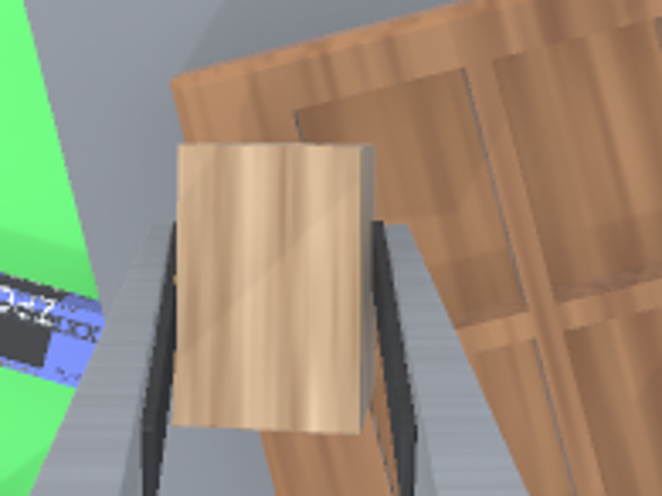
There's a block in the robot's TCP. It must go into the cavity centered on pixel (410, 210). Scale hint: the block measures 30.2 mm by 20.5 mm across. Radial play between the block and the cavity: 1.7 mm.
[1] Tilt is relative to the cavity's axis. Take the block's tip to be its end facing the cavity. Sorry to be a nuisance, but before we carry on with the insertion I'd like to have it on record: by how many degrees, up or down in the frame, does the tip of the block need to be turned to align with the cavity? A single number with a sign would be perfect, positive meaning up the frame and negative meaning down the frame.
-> +7°
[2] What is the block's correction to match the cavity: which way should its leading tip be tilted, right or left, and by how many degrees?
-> Left, 6 degrees
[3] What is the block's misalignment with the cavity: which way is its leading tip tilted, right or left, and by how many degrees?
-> Right, 6 degrees
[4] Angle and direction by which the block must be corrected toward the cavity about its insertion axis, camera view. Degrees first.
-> 15° counterclockwise
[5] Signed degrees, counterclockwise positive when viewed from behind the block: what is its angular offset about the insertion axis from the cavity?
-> -15
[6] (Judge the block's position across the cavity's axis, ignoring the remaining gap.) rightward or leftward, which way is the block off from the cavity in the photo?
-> leftward
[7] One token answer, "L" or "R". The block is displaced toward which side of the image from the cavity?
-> L
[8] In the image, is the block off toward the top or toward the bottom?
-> Bottom
